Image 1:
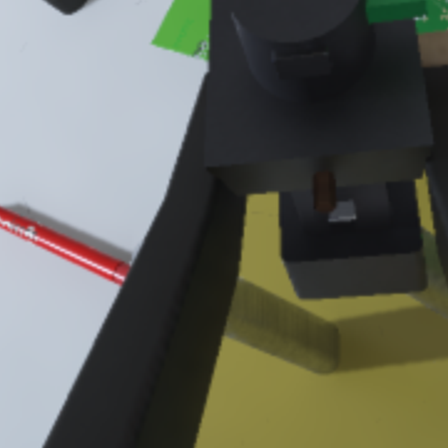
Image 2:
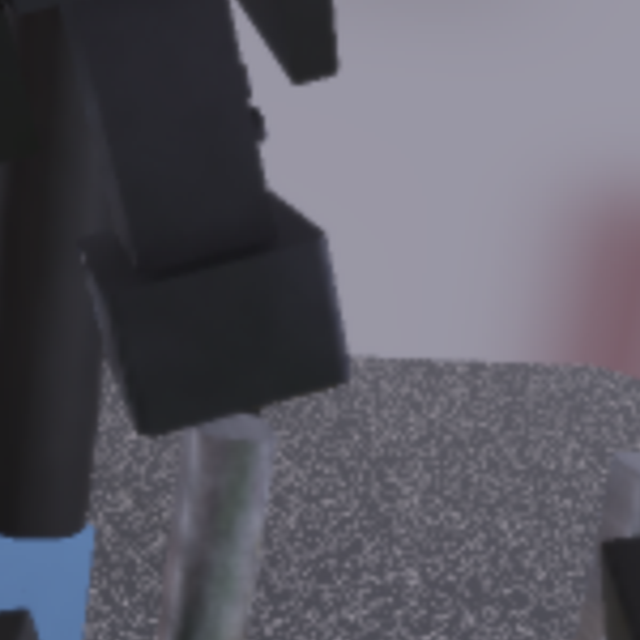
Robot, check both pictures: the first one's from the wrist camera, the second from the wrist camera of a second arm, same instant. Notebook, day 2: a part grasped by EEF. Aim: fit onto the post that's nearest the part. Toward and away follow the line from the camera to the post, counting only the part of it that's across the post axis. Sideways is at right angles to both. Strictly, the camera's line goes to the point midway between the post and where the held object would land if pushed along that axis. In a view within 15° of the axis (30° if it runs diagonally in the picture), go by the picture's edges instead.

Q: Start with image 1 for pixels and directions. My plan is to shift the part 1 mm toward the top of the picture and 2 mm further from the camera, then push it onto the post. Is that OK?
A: Not yet. Swing the part's back end 18.3° toward the bottom of the picture and 12.1° further from the camera, pivoting on its leading end. Twist it 2.9° clockwise, as seen from its back end. Then make that move, and slide it straight on.

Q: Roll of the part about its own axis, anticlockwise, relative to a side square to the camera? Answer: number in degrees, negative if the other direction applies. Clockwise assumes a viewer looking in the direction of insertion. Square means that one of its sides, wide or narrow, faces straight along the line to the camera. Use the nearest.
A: -8.8

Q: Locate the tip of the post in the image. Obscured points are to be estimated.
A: (362, 224)

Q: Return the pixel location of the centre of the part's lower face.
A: (356, 224)

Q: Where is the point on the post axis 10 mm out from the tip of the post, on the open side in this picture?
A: (332, 204)

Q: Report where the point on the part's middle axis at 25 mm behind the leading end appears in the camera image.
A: (334, 138)

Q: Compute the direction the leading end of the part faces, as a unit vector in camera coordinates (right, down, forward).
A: [0.21, 0.65, 0.73]

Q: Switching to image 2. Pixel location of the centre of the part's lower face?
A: (223, 372)

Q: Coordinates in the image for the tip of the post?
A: (230, 424)

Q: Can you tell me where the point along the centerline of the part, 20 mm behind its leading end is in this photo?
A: (175, 162)

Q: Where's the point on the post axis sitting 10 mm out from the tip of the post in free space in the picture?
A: (245, 318)

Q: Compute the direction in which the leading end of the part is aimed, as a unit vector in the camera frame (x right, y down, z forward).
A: [0.22, 0.89, 0.39]

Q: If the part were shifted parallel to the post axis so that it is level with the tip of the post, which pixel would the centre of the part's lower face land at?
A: (216, 419)

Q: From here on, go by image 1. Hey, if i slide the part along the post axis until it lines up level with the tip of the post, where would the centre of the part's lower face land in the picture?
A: (369, 233)

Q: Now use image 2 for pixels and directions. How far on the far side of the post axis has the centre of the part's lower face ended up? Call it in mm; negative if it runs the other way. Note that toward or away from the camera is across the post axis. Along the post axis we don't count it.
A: 1

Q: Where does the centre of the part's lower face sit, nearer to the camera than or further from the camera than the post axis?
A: Further
